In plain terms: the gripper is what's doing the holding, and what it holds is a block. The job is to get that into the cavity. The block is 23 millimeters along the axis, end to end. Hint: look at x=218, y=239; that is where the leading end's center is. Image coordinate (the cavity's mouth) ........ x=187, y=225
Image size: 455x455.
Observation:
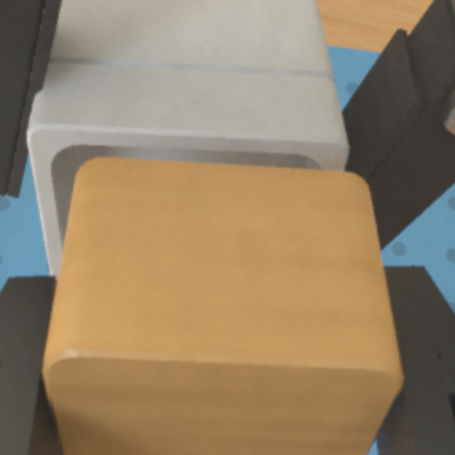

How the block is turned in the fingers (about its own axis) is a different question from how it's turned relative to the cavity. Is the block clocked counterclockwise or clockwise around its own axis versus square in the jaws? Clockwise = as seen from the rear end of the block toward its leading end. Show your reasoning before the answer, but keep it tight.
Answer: Across its leading end, its midline runs from x=86, y=232 to x=348, y=246
Square in the fingers, that would run from x=87, y=240 to x=350, y=237
So it's rolled about 5° clockwise
Final answer: Clockwise

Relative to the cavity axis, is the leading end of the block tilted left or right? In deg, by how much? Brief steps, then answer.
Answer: Leading end at x=218, y=239
20 mm back along its center line: x=218, y=396
If it were straight, that would be at x=225, y=394
The difference has a component of 6.2 px left
At about 11.06 px/mm, that's 6.2 / 11.06 = 0.6 mm
Its rear end leans asin(0.6 / 20) = 2° that way, so its leading end points right
Final answer: Right, 2°

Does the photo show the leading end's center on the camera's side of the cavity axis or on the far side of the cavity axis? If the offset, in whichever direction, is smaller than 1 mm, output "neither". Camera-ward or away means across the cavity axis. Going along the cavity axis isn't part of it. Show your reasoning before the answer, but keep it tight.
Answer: Leading end at x=218, y=239, cavity at x=187, y=225
Gap along the axis ≈ 6.5 mm
Pushed straight in, it lands at x=217, y=198
Its miss has a component of 26.2 px towards the camera
Scale that way ≈ 6.78 px/mm
Offset = 26.2 / 6.78 = 3.9 mm
Final answer: Camera's side

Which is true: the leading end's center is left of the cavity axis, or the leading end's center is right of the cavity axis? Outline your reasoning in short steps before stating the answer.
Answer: Leading end at x=218, y=239, cavity at x=187, y=225
Gap along the axis ≈ 6.5 mm
Pushed straight in, it lands at x=217, y=198
Its miss has a component of 30.9 px right
Scale that way ≈ 8.77 px/mm
Offset = 30.9 / 8.77 = 3.5 mm
Final answer: Right

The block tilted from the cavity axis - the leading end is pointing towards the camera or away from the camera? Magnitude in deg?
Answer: Towards, 1°

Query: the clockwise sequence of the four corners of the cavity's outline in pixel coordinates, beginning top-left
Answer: x=46, y=143, x=330, y=155, x=298, y=290, x=67, y=284

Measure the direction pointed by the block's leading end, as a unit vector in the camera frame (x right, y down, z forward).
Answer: [0.00, -0.82, 0.57]

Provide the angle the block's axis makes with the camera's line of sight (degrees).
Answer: 44°

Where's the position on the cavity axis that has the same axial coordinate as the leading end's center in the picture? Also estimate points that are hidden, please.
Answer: x=187, y=265
